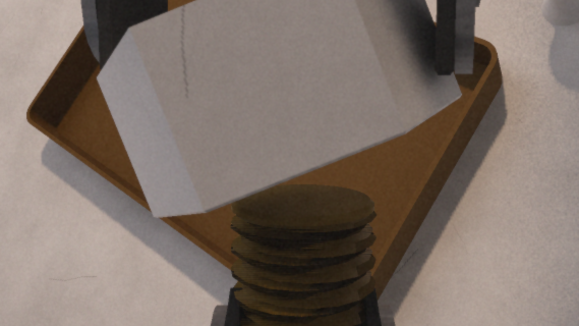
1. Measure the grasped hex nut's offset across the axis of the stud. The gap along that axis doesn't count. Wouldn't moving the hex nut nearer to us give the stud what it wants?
No
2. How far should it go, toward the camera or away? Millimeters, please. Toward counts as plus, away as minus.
-16 mm
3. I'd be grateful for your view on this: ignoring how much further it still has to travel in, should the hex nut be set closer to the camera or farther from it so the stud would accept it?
farther
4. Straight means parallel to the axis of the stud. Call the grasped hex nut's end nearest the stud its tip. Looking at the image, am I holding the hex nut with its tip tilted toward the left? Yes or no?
No
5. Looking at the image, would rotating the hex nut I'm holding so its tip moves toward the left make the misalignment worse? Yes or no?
No
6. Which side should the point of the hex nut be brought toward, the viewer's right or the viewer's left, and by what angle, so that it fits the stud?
The viewer's left, 21.8°
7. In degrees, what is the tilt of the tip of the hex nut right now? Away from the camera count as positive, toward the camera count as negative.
-5.2°
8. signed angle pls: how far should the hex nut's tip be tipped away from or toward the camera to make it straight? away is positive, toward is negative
+5.2°
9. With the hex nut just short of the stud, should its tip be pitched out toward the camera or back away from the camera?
Back away from the camera
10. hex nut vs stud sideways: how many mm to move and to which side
1 mm, left
